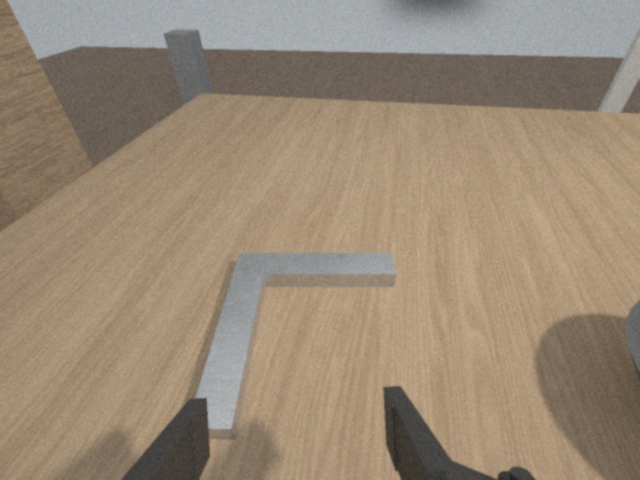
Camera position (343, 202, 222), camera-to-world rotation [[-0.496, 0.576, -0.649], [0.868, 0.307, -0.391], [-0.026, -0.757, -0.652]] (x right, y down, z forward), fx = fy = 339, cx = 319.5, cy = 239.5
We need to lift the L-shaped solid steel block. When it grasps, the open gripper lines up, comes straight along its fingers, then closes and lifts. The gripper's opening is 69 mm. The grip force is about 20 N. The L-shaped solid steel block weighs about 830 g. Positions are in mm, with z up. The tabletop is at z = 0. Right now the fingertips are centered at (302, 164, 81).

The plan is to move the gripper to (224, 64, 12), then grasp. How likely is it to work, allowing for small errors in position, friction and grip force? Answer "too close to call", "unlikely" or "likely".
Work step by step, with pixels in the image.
Open fingertips: (206, 303) and (293, 298)
Their height above the table: 12 mm
Way in: clear.
The fingers overlap it by 20 mm from their tips.
Width at the pads: 26 mm
Once gripped, the pads press on it head-on.
Weight: about 830 g
Center of mass: (280, 300)
The pads can hold that.
Answer: likely

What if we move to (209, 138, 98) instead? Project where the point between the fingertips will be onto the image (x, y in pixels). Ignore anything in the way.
(345, 235)

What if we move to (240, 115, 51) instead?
(287, 309)
